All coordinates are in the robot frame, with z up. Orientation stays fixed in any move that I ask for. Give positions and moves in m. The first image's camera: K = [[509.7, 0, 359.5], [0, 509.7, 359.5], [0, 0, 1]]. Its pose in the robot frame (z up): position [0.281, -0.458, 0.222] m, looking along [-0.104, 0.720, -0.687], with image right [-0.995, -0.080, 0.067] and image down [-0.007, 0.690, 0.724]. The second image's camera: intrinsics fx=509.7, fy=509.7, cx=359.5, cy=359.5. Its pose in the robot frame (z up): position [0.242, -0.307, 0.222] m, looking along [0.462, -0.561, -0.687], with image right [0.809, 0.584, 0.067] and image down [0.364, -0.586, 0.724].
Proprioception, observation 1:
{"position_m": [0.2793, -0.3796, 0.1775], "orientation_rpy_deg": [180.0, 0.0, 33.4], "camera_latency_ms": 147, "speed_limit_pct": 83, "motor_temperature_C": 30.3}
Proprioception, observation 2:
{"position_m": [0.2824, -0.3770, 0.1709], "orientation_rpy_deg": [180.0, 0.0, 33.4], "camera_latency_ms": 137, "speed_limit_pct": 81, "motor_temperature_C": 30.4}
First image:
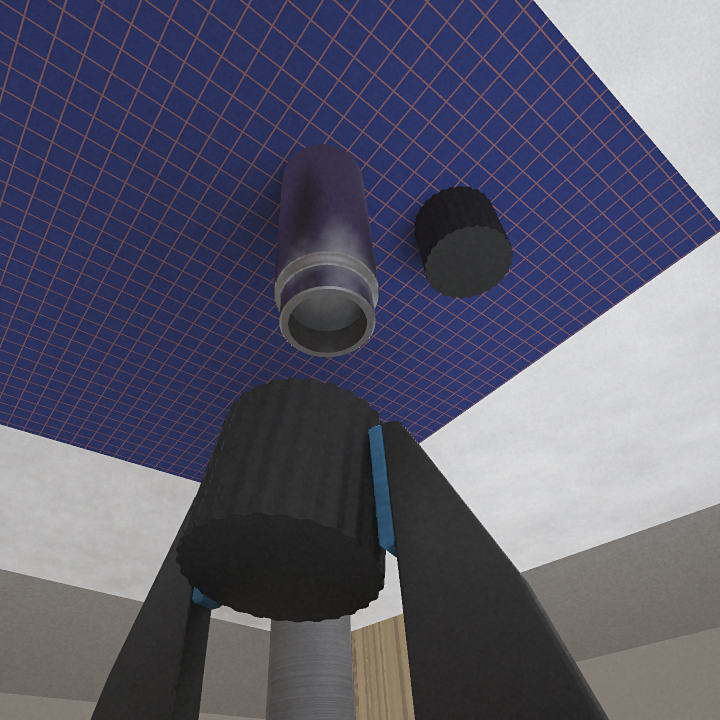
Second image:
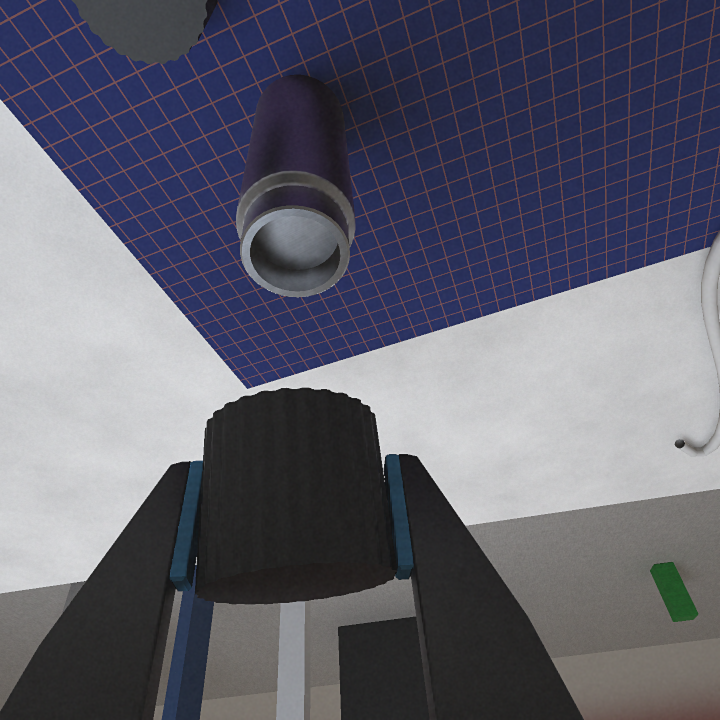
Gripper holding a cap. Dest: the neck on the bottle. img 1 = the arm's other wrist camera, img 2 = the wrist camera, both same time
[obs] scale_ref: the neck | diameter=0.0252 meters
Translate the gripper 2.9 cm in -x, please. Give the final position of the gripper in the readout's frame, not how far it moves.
[0.2534, -0.3770, 0.1709]

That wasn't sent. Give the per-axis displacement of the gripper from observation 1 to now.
[0.0031, 0.0026, -0.0066]

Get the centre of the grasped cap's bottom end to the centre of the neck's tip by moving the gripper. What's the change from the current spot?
[-0.0053, 0.0084, -0.0418]
